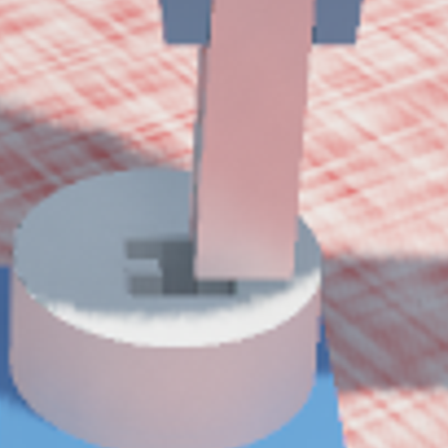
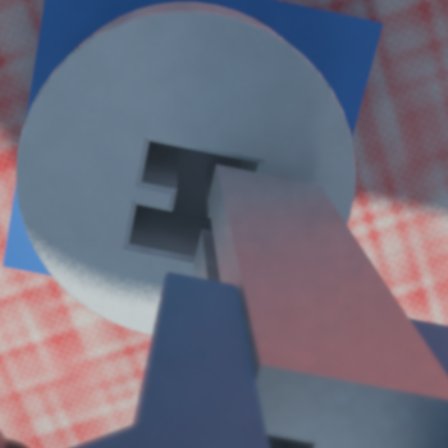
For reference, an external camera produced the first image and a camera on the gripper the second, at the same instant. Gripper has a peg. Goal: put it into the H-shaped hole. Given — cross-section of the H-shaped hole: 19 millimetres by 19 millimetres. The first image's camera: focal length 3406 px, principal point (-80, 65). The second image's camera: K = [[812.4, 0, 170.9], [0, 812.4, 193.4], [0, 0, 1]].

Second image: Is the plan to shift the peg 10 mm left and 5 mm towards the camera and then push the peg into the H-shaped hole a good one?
Yes. It's already straight, so go ahead.
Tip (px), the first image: (239, 252)
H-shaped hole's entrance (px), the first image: (179, 263)
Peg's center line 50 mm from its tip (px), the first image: (255, 20)
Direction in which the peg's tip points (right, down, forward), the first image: [-0.01, 0.85, 0.52]
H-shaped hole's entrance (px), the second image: (192, 205)
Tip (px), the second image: (256, 224)
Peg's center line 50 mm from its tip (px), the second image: (301, 365)
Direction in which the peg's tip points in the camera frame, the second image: [0.00, -0.27, 0.96]
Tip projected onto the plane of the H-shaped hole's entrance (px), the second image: (254, 219)
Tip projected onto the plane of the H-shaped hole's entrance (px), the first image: (238, 264)
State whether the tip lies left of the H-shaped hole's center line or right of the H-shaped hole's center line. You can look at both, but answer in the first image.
Right
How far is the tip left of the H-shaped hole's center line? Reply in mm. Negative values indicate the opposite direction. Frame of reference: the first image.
-11
